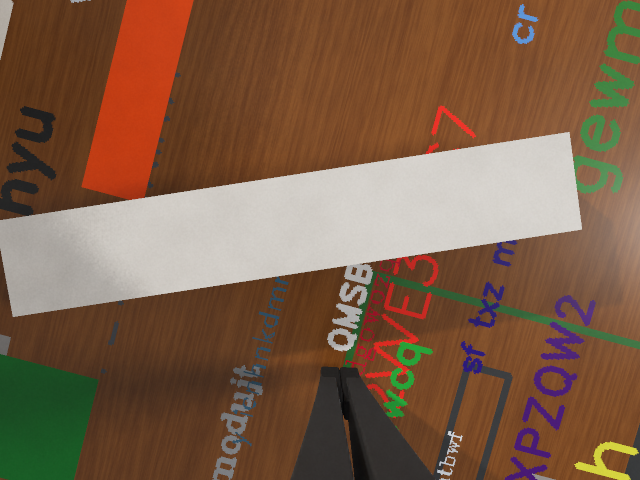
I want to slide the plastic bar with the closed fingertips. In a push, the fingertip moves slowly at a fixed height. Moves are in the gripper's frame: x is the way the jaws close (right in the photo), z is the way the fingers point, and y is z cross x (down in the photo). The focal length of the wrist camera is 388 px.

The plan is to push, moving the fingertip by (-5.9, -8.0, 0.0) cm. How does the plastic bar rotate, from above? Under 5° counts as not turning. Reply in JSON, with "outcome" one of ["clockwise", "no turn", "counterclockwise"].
{"outcome": "clockwise"}

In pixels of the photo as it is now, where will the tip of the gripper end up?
(203, 181)

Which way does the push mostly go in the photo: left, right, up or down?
up

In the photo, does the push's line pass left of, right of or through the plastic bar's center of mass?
Left of it

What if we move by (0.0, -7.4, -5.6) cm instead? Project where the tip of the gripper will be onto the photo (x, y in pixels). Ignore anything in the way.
(357, 183)

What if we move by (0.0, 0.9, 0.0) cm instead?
(338, 396)

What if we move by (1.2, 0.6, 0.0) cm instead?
(366, 390)

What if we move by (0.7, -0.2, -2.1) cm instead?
(361, 392)
